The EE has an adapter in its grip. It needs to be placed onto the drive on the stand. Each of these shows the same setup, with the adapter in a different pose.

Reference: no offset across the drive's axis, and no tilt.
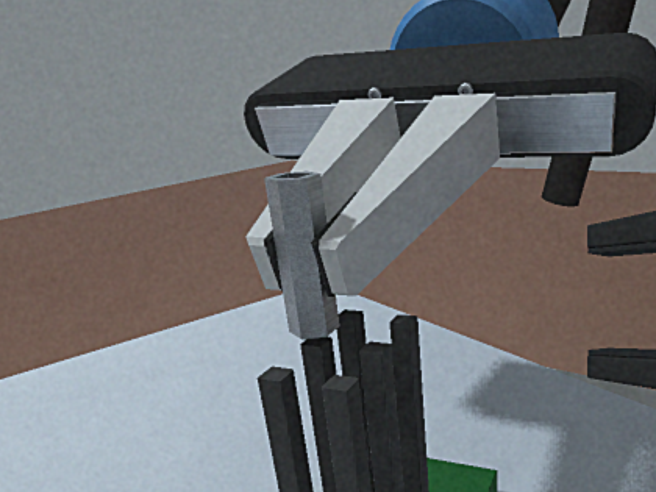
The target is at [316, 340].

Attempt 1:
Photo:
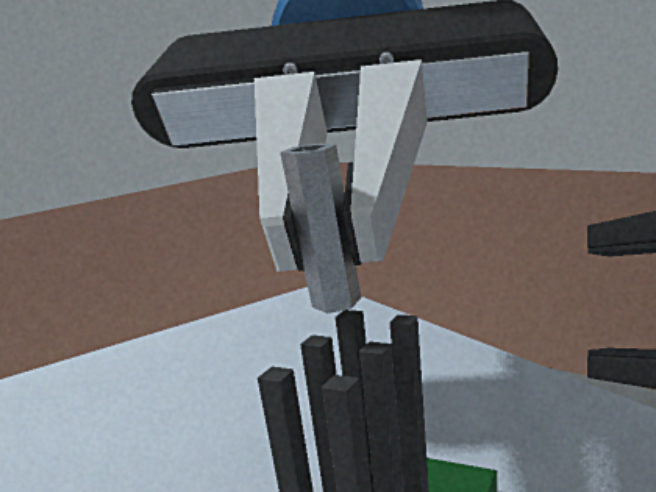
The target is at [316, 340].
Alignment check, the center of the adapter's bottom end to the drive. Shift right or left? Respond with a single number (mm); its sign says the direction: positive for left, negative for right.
6.6
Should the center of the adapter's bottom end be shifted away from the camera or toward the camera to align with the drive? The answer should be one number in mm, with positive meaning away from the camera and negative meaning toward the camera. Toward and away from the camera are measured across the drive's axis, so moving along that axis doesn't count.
-1.9

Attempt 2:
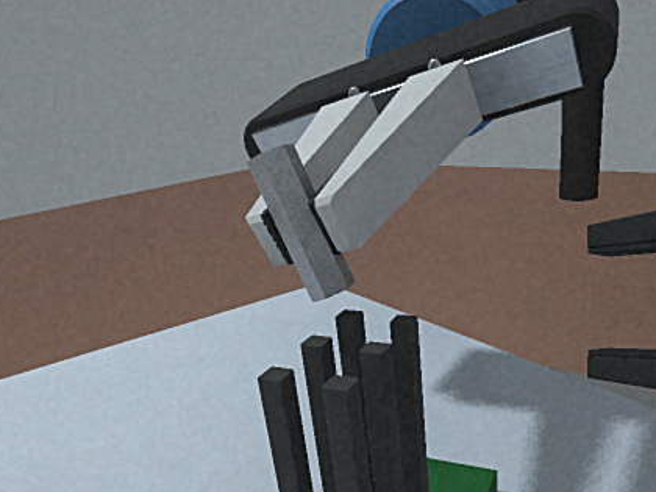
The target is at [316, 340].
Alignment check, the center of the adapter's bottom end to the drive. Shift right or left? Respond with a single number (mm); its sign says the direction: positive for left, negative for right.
6.4
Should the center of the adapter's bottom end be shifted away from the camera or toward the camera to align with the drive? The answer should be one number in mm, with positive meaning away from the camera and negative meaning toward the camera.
-9.6

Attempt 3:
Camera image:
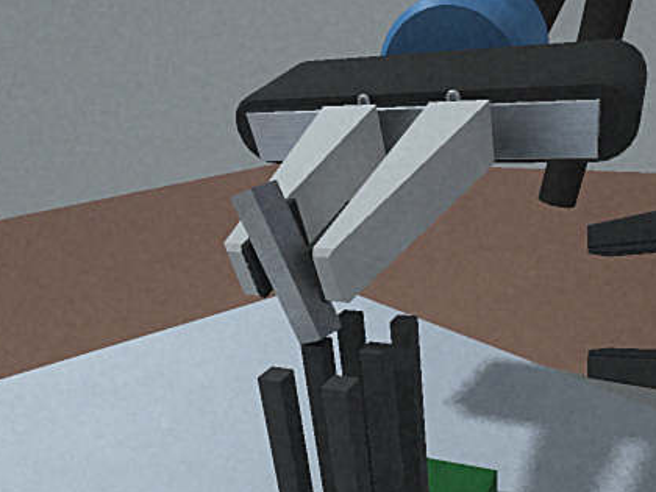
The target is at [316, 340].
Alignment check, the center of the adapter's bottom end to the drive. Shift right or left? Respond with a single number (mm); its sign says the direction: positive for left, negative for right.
1.5
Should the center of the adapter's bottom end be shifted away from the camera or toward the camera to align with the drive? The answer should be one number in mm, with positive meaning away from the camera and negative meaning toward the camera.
1.0

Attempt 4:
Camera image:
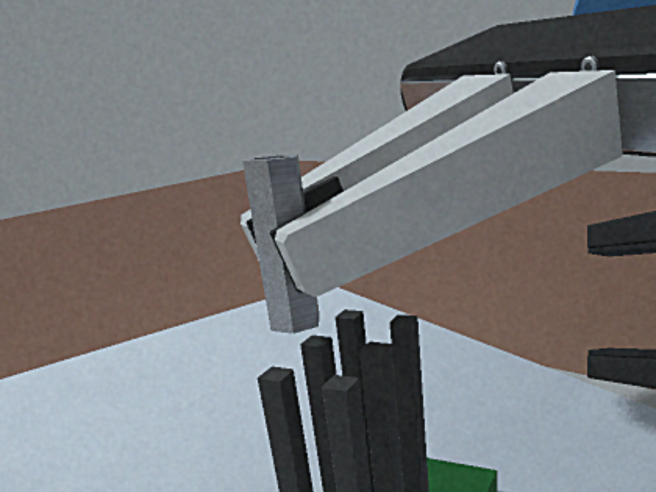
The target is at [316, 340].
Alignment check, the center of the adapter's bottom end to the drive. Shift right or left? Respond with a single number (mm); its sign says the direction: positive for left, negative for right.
-4.4
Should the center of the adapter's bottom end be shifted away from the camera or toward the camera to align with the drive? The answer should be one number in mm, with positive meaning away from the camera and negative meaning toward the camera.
7.0

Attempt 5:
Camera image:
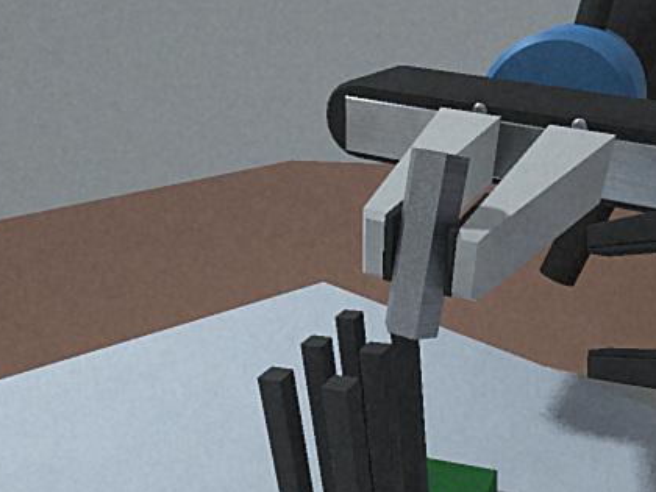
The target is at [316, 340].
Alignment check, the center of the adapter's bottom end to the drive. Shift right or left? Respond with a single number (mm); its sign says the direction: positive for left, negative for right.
23.0
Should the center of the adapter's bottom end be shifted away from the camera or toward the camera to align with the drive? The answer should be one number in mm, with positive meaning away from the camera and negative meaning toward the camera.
21.3

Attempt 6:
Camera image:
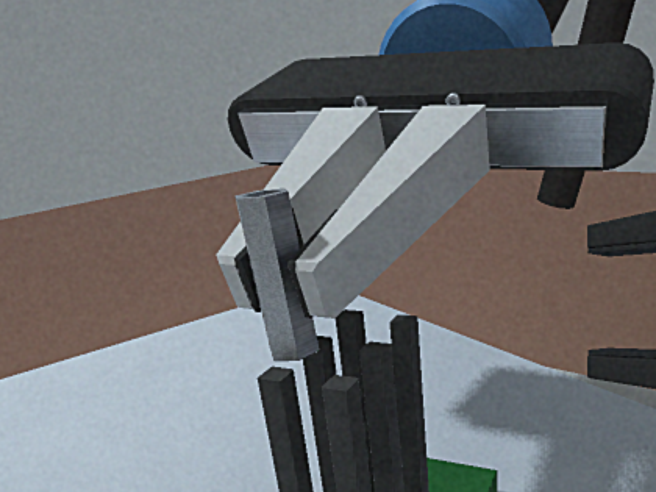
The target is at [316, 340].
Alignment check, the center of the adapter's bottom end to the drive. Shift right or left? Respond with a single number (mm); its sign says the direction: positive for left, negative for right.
-5.7
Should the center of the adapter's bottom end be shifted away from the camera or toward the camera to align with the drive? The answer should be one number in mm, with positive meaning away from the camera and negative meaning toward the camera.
6.1

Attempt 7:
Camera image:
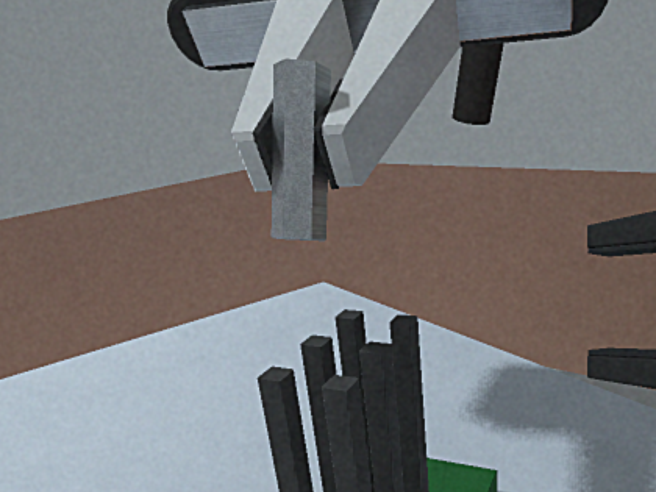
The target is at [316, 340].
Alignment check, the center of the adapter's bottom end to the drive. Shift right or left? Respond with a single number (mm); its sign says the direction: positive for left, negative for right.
-0.7
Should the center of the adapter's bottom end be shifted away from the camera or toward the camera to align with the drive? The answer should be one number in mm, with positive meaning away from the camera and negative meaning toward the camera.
1.3
